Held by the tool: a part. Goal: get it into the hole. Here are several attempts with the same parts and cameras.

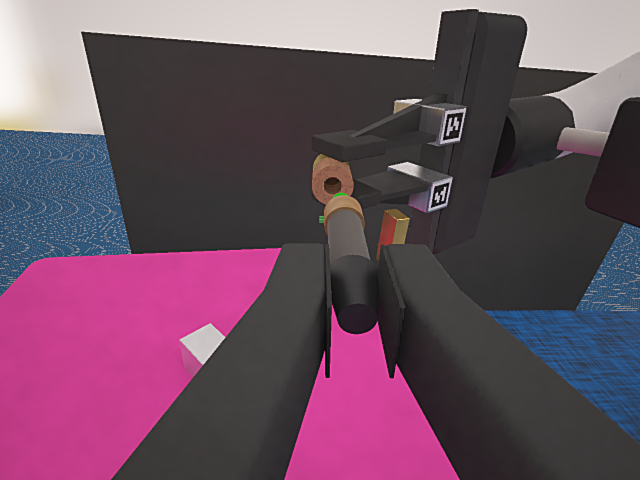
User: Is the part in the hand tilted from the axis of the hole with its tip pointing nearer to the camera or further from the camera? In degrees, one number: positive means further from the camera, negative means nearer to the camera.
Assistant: 0

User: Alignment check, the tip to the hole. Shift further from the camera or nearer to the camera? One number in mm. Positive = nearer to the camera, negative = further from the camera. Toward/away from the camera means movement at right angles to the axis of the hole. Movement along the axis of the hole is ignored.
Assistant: 0.4

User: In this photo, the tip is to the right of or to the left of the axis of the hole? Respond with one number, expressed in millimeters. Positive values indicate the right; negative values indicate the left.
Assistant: 2.6

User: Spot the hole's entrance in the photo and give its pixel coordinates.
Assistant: (332,186)

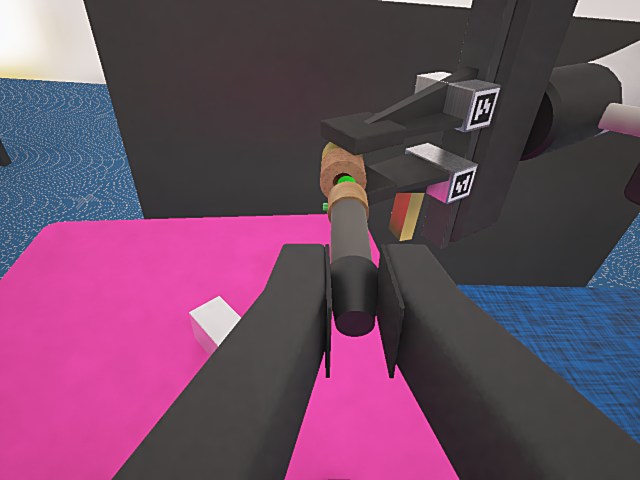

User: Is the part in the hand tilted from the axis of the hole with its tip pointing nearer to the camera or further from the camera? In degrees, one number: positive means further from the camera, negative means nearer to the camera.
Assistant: 0

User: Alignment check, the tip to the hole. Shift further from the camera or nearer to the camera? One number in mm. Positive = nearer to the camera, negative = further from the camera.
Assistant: -0.7

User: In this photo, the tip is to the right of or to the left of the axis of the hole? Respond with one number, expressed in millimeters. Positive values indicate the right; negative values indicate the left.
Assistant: 1.2

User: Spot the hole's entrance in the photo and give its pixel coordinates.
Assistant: (343,182)
